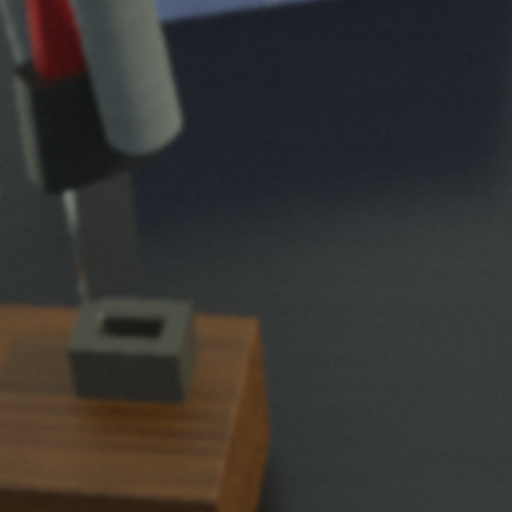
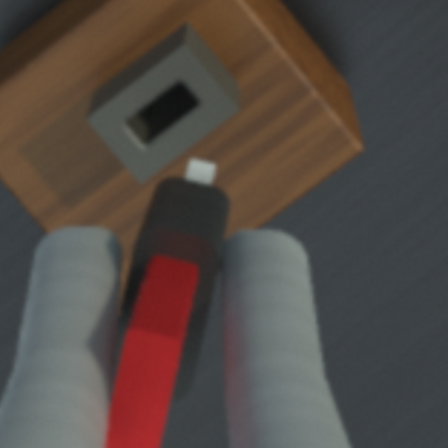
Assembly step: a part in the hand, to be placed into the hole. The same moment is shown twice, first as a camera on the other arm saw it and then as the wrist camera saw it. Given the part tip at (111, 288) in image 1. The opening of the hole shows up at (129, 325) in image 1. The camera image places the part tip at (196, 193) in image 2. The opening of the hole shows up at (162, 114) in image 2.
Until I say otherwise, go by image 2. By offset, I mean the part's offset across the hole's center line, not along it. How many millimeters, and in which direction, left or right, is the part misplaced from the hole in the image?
4.4 mm, right
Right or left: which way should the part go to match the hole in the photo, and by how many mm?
Left, 4.4 mm
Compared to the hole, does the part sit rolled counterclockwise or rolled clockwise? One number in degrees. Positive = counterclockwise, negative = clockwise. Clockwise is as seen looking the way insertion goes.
39.4
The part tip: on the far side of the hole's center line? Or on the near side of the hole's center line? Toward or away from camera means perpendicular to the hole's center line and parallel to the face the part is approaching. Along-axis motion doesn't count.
far side
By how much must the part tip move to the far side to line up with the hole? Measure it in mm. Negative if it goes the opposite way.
-3.8
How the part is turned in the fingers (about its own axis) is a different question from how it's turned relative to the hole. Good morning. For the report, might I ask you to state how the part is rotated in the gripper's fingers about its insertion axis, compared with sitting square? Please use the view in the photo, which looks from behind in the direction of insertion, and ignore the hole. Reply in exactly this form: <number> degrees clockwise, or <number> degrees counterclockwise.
11.1 degrees clockwise
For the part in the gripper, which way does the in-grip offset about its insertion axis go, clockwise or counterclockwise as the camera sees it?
clockwise
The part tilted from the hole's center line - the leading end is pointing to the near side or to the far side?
far side
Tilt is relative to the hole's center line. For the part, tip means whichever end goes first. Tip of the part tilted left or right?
Right
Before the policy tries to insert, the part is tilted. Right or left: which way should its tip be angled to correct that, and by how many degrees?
Left, 4.0 degrees
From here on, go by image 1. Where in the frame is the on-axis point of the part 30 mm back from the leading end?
(80, 60)
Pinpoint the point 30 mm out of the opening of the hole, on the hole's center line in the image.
(97, 127)
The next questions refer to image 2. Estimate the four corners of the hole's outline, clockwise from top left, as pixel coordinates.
(124, 123), (180, 80), (200, 105), (144, 148)
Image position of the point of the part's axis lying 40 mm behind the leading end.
(148, 369)
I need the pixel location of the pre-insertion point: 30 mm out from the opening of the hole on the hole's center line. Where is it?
(145, 231)
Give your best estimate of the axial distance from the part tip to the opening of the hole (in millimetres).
11.2 mm
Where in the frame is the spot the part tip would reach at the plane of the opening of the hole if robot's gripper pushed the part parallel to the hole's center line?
(198, 152)
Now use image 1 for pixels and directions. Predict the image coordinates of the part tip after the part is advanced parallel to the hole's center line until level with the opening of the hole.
(123, 358)
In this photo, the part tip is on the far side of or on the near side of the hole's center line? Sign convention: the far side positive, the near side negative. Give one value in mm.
-5.6
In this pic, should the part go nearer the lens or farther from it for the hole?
Farther
